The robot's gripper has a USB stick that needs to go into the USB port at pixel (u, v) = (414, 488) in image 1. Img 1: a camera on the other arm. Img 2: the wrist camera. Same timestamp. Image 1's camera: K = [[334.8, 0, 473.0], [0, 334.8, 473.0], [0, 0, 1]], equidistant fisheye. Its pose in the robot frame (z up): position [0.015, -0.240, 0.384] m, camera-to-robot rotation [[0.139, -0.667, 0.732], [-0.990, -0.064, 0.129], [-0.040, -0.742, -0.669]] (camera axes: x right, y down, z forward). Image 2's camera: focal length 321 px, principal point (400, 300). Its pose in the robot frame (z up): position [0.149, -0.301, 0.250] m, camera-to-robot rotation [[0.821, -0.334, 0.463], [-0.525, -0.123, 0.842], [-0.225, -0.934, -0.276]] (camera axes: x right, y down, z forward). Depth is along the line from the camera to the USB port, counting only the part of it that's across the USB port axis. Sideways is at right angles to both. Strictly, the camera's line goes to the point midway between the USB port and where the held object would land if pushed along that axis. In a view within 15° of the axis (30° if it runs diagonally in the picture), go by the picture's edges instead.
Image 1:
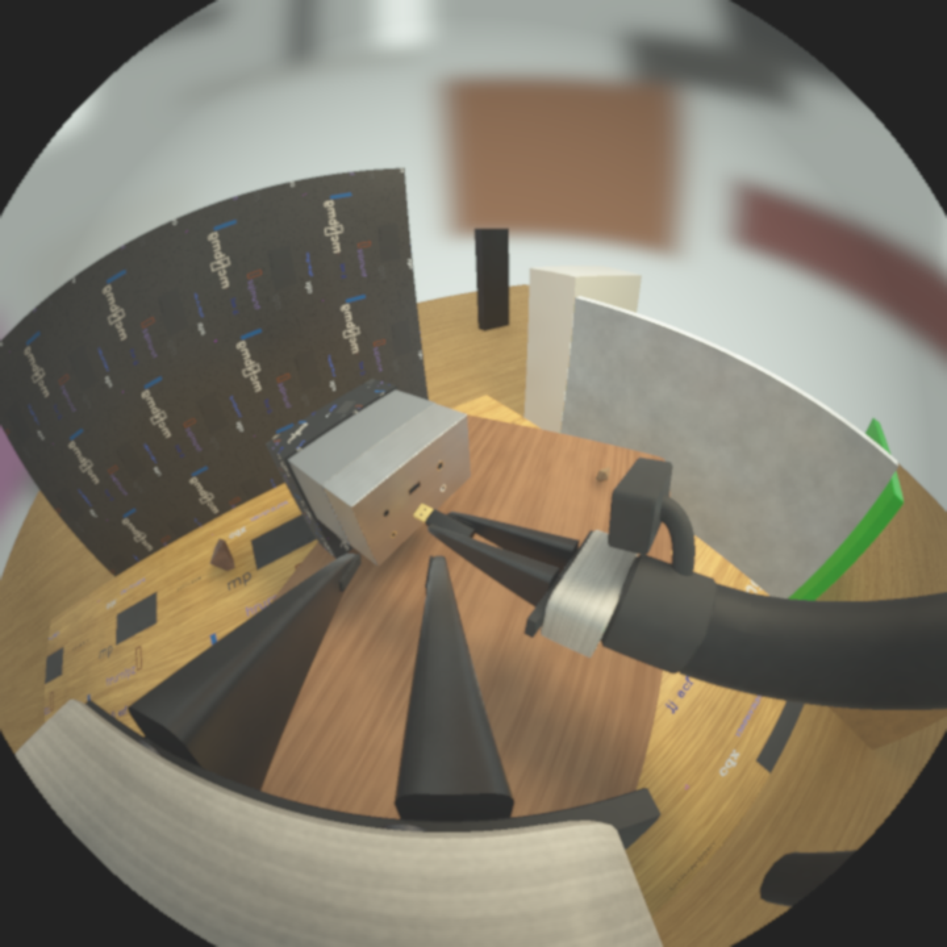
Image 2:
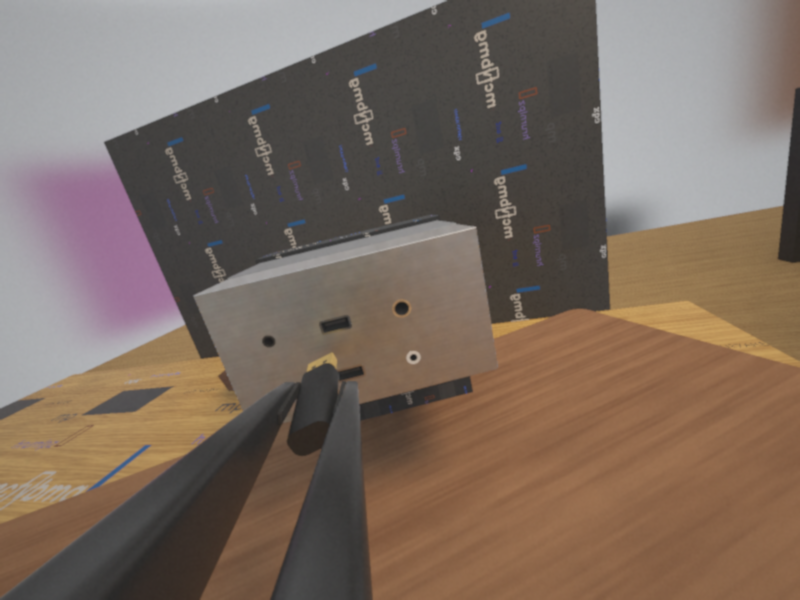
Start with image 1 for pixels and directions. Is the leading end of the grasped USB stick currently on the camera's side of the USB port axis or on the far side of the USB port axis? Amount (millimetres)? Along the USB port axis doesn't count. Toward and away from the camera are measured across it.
6 mm to the far side
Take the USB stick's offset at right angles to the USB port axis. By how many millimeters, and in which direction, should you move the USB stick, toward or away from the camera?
6 mm toward the camera
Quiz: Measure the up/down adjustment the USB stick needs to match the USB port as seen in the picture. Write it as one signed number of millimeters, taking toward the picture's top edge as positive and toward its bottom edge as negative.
+14 mm
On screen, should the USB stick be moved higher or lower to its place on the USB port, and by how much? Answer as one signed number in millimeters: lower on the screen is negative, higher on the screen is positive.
+14 mm
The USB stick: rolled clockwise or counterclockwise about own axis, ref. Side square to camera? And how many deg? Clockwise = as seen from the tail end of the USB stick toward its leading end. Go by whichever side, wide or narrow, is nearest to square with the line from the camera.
Hard to tell from this view: probably between 36° clockwise and 1° clockwise. I'd look again from closer, or from another side.
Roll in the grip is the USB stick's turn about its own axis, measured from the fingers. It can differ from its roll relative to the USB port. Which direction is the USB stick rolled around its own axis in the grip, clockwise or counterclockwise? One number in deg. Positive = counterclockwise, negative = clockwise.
26
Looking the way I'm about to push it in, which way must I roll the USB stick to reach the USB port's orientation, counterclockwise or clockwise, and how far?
Clockwise, 12°.
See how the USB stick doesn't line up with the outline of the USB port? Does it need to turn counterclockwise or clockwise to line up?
clockwise
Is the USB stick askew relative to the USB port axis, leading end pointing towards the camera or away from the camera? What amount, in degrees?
5° towards
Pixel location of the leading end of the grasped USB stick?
(418, 510)
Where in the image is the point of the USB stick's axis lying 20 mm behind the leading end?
(438, 521)
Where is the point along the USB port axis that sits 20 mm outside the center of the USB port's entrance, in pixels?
(434, 498)
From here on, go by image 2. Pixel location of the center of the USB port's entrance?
(335, 324)
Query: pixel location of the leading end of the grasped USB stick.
(322, 361)
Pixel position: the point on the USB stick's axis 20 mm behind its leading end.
(319, 387)
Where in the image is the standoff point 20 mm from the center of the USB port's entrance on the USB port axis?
(330, 341)
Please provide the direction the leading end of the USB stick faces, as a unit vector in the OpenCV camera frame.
[-0.15, -0.30, 0.94]
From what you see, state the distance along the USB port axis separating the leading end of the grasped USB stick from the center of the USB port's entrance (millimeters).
9
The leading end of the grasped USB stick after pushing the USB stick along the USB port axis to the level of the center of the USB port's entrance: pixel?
(325, 353)
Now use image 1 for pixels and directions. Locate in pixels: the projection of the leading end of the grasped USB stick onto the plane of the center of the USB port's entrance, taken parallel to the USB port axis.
(410, 505)
